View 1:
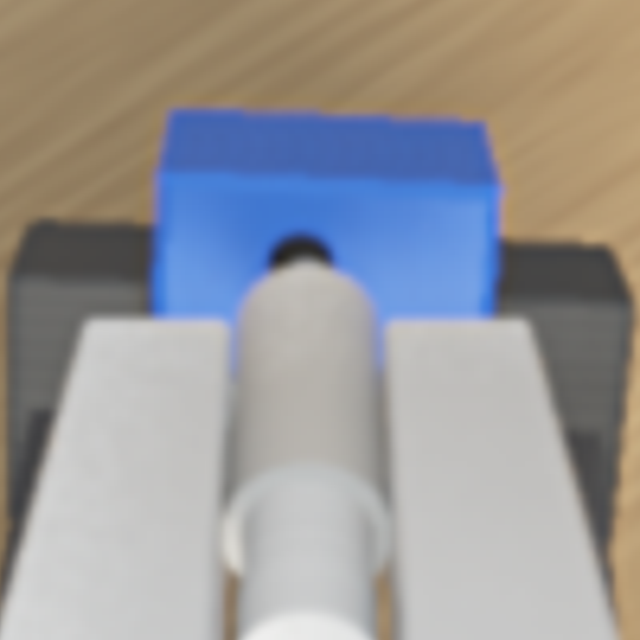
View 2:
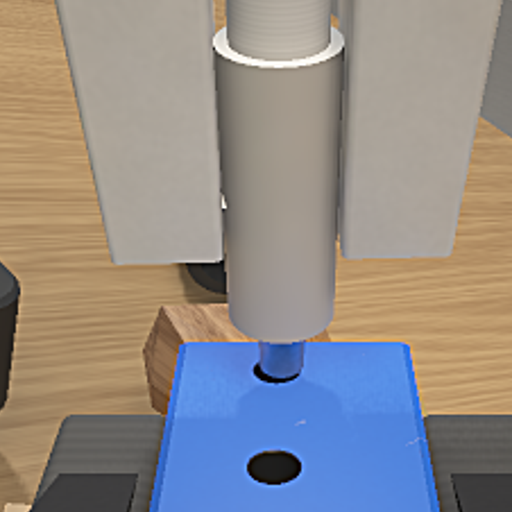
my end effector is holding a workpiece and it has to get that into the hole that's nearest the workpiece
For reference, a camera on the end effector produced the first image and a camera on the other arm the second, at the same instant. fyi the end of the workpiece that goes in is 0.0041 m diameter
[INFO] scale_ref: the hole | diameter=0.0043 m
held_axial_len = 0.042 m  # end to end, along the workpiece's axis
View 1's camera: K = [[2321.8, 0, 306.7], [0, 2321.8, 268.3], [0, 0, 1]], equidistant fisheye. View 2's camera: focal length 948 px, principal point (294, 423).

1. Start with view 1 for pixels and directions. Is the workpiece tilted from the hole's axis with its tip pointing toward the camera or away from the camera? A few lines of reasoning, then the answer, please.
If it were straight, the workpiece would be seen about 21° from end-on
It's seen about 27° from end-on
Its back end leans 27 - 21 = 6° away from the camera, so its tip points toward the camera
Answer: toward
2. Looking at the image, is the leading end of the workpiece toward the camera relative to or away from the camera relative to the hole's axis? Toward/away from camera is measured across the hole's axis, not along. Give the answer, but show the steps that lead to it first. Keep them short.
View 1: tip at (307, 286), hole at (300, 263)
View 2: tip at (281, 364), hole at (276, 369)
Let g be the gap along the axis, d the offset away from view 1's camera, and s the offset to the right in view 1
s ≈ 0.4 mm
In view 1 it looks 1.5 mm out along the axis: 0.34 g + 0.94 d = 1.5
In view 2 it looks 0.5 mm out along the axis: 0.84 g - 0.55 d + 0.02 s = 0.5
Solving: g = 1.3 mm, d = 1.1 mm
Answer: away
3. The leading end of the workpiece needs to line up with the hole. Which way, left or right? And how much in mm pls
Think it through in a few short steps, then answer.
Tip at (307, 286), hole at (300, 263)
Gap along the axis ≈ 1.4 mm
Pushed straight in, it lands at (307, 279)
Its miss has a component of 6.3 px right
Scale that way ≈ 14.97 px/mm
Offset = 6.3 / 14.97 = 0.4 mm
Answer: left, 0.4 mm
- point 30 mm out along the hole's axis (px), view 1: (301, 452)
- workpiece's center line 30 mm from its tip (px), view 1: (307, 537)
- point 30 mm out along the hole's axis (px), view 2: (272, 36)
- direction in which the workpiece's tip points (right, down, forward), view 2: [0.00, 0.73, 0.69]
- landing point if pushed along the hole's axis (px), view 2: (281, 376)
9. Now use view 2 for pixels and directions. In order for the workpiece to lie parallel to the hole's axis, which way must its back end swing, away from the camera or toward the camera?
away
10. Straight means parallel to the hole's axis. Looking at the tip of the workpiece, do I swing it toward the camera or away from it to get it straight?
Toward
